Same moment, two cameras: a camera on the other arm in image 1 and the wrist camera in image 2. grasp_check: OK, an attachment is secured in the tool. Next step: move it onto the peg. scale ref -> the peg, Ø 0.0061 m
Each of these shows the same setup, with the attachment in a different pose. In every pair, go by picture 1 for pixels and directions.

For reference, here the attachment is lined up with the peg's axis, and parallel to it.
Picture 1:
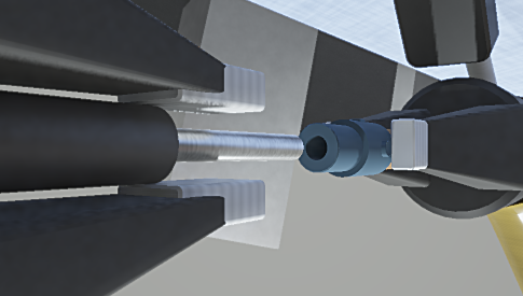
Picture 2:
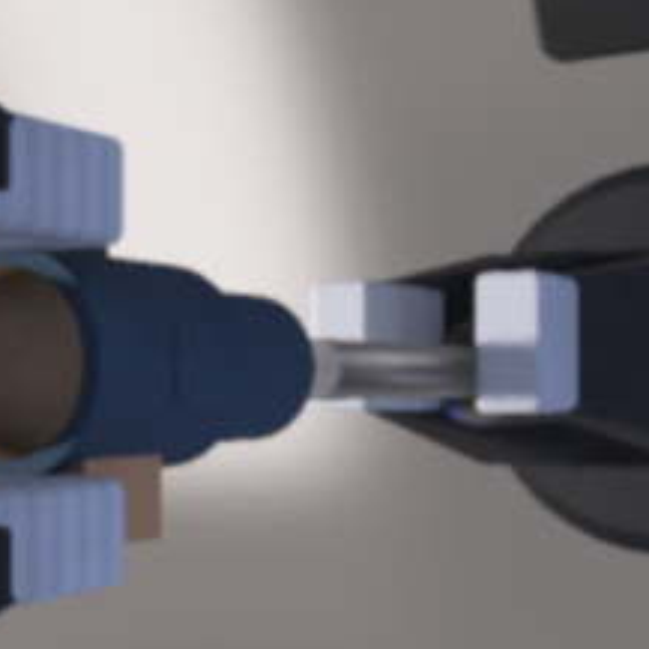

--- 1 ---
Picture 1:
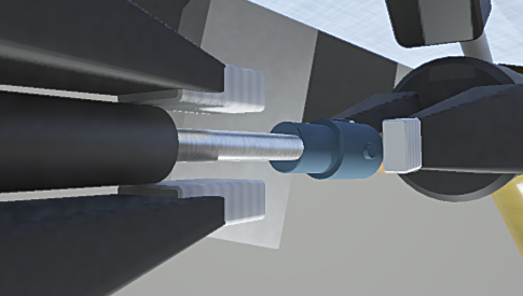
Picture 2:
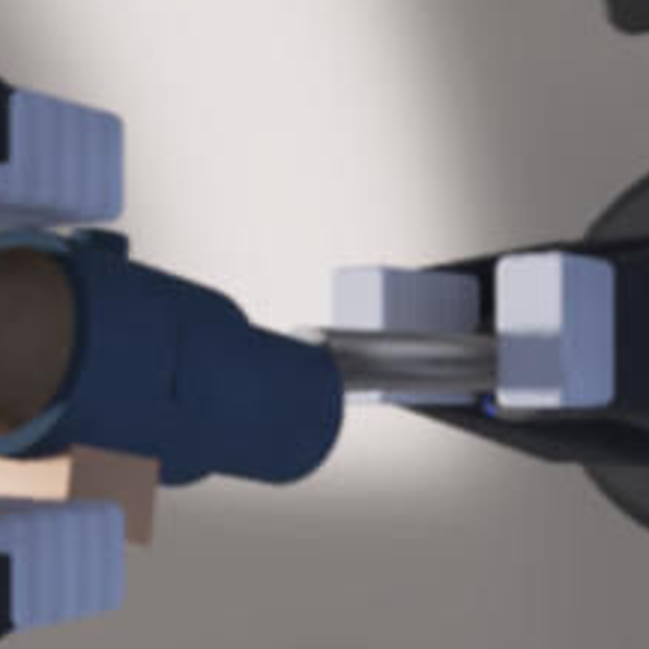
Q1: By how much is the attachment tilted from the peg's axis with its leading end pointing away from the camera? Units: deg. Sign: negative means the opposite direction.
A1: 10
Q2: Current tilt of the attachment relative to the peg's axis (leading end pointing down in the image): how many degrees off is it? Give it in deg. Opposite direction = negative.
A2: -1
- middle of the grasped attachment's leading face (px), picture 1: [283, 147]

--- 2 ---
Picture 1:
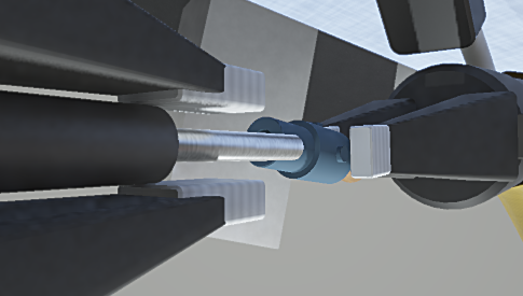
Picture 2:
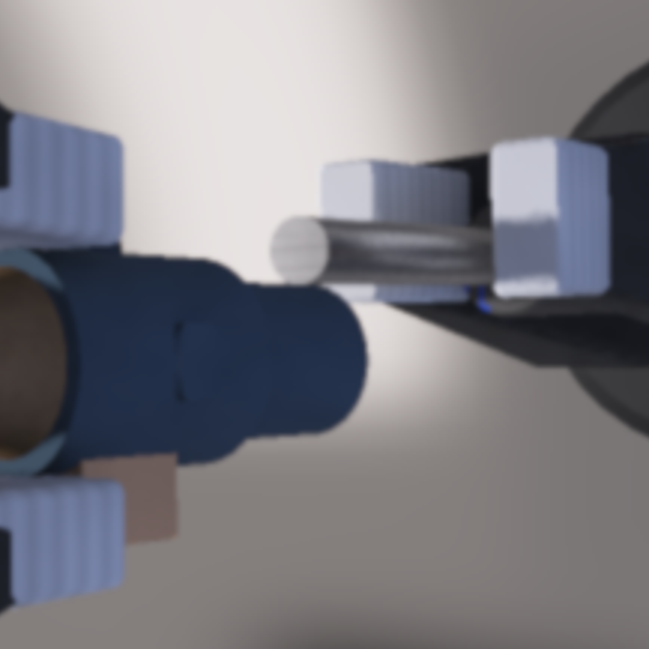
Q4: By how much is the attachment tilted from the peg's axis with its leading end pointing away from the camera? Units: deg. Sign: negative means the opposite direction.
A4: 2
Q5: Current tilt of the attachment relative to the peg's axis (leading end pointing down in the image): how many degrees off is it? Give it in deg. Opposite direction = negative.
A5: -7
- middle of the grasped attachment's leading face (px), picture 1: [262, 141]

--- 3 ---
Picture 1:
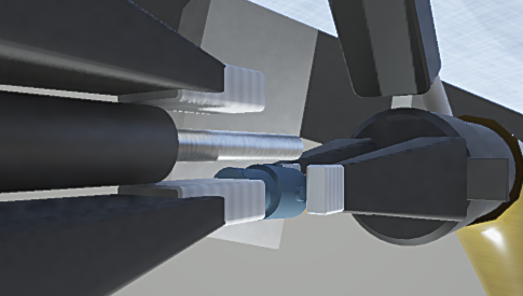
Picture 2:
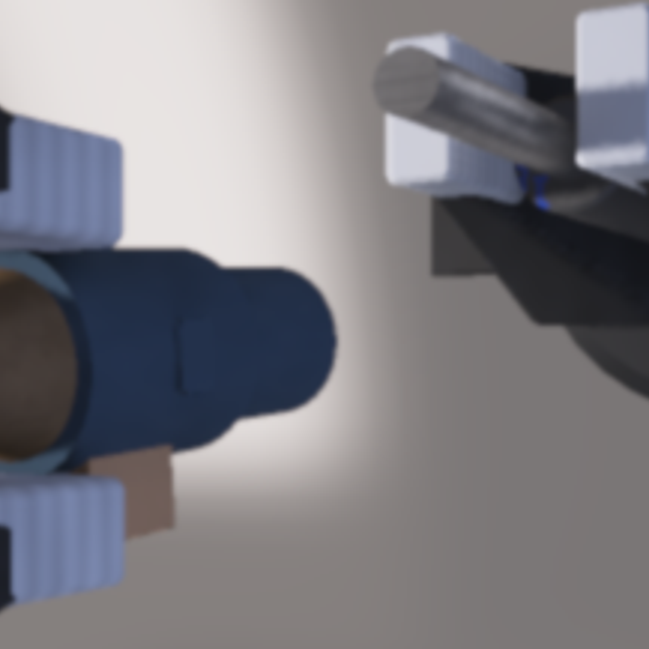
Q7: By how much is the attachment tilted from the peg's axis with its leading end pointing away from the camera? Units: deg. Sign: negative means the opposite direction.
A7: -5
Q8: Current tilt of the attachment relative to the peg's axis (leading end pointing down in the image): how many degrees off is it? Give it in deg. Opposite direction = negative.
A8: -4
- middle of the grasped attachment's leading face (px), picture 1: [228, 191]

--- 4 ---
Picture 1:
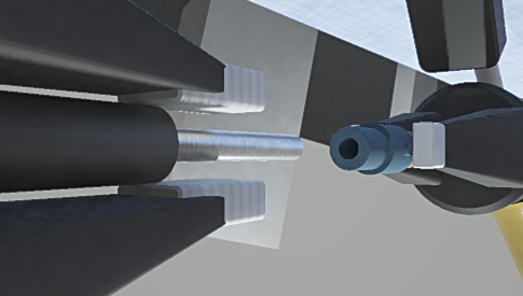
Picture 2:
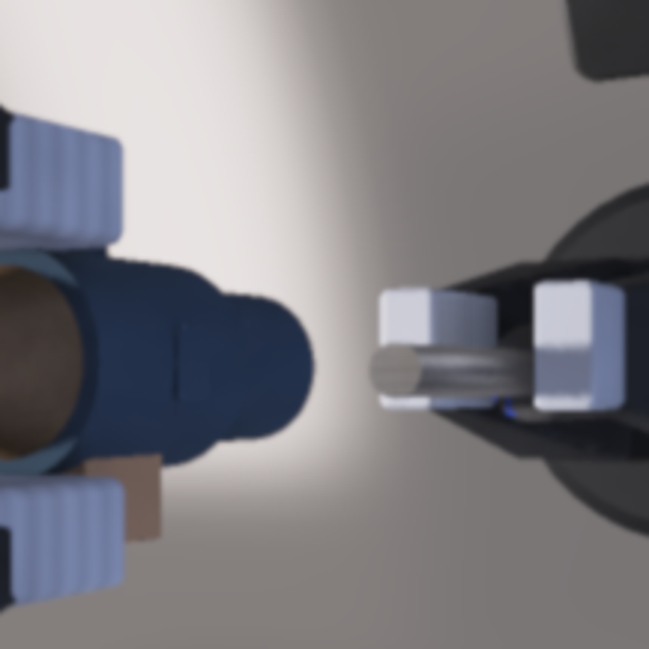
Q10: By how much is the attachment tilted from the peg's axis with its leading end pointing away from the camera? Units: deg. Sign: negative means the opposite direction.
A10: 0
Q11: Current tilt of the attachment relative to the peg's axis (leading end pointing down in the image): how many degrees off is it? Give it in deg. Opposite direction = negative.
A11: 0
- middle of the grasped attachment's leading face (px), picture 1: [348, 148]

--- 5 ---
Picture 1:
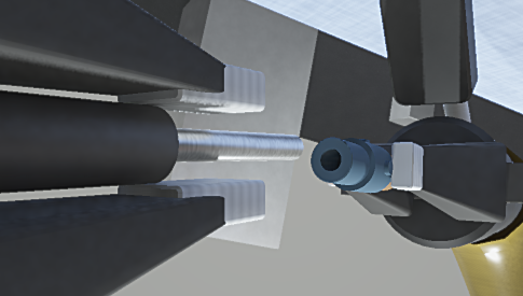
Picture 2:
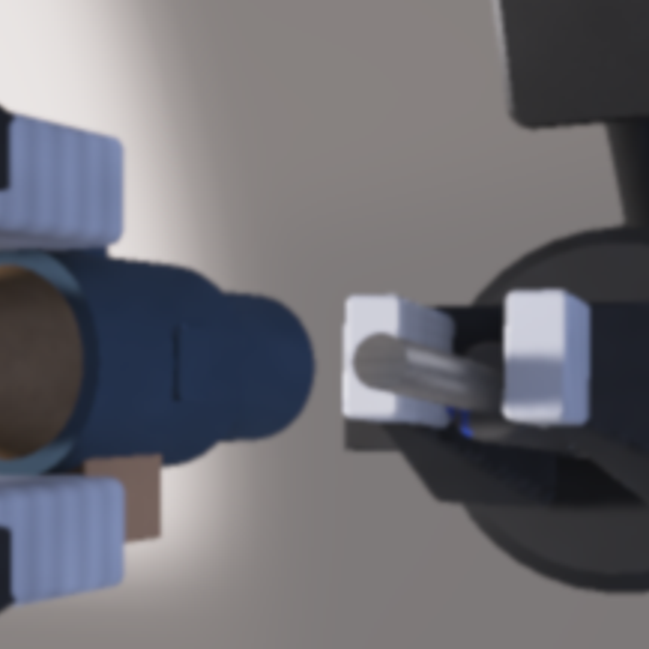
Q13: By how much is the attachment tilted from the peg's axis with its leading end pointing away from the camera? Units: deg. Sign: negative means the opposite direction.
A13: -4
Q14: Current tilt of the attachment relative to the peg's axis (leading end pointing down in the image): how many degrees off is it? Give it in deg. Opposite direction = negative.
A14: -6
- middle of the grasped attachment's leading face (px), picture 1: [330, 159]
